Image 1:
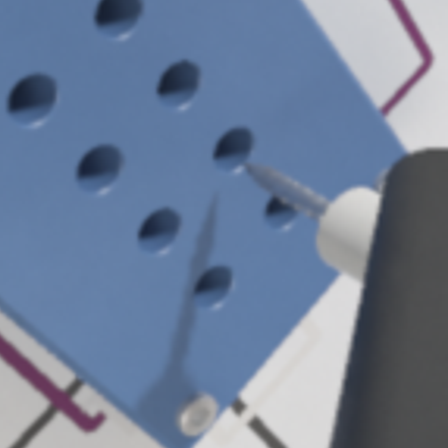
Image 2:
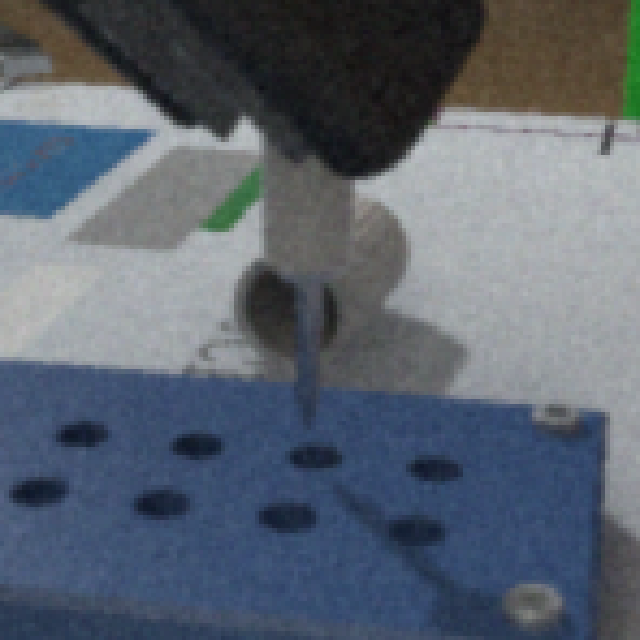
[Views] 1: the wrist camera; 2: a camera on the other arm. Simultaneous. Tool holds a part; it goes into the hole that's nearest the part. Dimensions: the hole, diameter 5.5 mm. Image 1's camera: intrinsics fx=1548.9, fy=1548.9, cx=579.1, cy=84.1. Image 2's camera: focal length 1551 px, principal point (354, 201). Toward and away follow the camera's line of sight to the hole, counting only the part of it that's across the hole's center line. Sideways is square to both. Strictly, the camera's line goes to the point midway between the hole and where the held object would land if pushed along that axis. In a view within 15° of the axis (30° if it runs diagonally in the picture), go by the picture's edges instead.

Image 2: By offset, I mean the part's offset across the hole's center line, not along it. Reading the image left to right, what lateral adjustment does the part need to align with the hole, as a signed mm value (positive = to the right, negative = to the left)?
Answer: +1 mm

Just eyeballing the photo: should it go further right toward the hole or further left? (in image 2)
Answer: It should go further right.

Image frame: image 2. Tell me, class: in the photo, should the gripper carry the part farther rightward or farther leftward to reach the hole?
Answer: It should carry it farther rightward.

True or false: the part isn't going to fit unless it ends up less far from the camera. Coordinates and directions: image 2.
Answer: False

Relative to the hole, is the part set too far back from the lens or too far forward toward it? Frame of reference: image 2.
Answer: Too far forward toward the lens, 1 mm.

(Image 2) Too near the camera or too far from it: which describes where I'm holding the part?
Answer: Too near the camera.
